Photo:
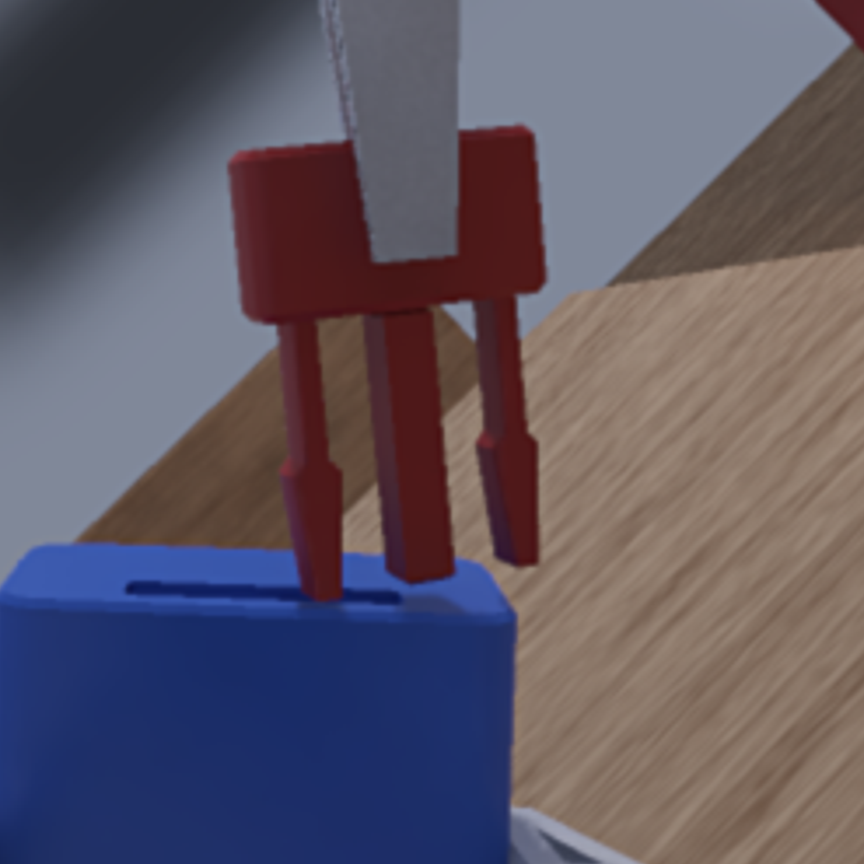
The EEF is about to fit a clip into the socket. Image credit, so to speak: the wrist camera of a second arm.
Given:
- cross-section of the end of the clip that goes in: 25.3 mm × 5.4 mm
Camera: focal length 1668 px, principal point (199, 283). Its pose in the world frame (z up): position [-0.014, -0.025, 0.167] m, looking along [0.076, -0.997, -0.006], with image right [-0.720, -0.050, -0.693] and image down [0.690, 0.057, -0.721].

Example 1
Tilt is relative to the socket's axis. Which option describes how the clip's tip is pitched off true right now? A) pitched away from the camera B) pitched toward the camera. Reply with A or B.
A
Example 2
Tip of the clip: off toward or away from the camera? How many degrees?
Away, 2°
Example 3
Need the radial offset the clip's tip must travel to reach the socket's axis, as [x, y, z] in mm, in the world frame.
[10.5, 0.4, 10.7]
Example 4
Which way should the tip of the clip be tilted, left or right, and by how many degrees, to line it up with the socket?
Left, 7 degrees
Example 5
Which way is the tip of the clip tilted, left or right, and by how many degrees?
Right, 7 degrees
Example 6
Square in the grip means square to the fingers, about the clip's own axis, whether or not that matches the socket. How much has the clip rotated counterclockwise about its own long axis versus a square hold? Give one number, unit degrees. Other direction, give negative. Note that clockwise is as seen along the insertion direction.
18
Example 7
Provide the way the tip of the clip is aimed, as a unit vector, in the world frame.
[0.62, -0.01, -0.78]
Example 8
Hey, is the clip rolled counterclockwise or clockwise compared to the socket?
Counterclockwise
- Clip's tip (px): (420, 577)
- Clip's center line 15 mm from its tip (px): (407, 423)
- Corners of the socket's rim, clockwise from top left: (128, 580), (399, 590), (405, 605), (122, 595)
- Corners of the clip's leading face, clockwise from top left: (299, 590), (516, 554), (541, 564), (318, 602)
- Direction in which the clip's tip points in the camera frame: [0.10, 0.99, 0.06]
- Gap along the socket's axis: 2 mm
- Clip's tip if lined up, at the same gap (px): (264, 572)
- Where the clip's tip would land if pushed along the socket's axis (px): (420, 597)
